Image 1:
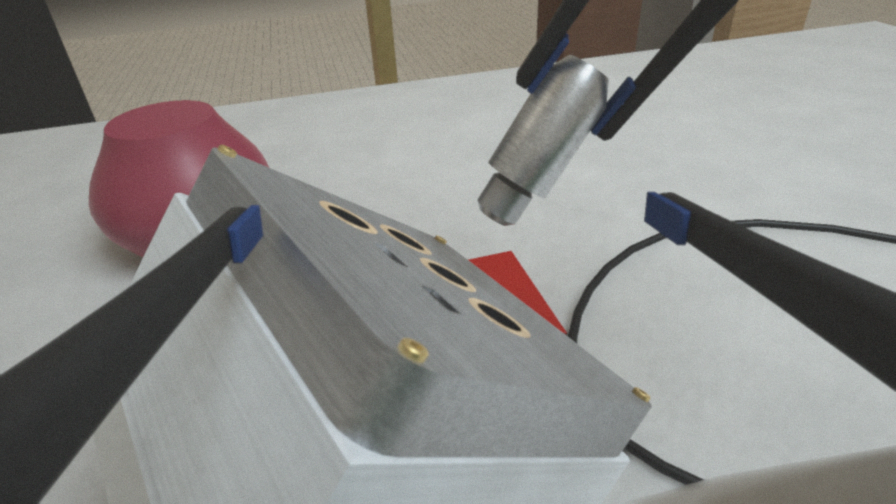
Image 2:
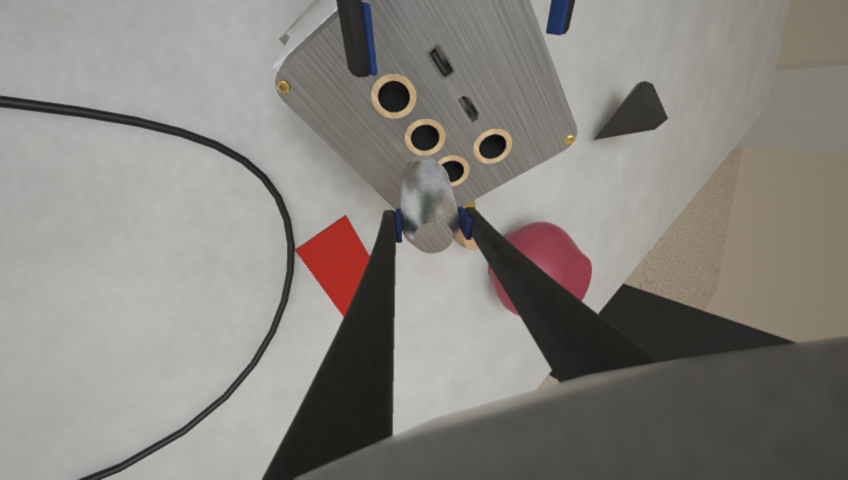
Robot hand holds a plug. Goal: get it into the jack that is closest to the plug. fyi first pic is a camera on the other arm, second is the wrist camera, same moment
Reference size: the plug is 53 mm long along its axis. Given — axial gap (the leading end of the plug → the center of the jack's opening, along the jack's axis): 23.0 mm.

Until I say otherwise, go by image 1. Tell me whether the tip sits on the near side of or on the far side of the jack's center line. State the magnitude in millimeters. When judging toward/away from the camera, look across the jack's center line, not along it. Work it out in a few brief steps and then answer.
Image 1: tip at (492, 217), jack at (448, 274)
Image 2: tip at (421, 167), jack at (425, 137)
Let g be the gap along the axis, d the offset away from image 1's camera, and s the offset to the right in image 1
s ≈ 3.0 mm
In image 1 it looks 23.1 mm out along the axis: 0.98 g + 0.18 d = 23.1
In image 2 it looks 12.7 mm out along the axis: 0.5 g + 0.8 d - 0.34 s = 12.7
Solving: g = 23.1 mm, d = 2.7 mm
Answer: Far side, 2.7 mm

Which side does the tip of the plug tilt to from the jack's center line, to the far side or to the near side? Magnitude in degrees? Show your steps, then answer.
If it were straight, the plug would be seen about 87° from end-on
It's seen about 80° from end-on
Its tail end leans 87 - 80 = 7° to the near side, so its tip points to the far side
Answer: Far side, 7 degrees

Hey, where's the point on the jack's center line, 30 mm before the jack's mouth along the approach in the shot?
(495, 193)

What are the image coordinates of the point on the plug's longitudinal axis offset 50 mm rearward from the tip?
(583, 76)

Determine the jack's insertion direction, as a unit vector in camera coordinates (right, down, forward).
[-0.50, 0.85, 0.14]

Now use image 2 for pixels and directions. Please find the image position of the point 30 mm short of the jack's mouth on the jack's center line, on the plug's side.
(431, 172)

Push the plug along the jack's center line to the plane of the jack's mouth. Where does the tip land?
(418, 141)

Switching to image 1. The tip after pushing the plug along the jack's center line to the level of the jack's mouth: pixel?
(457, 278)
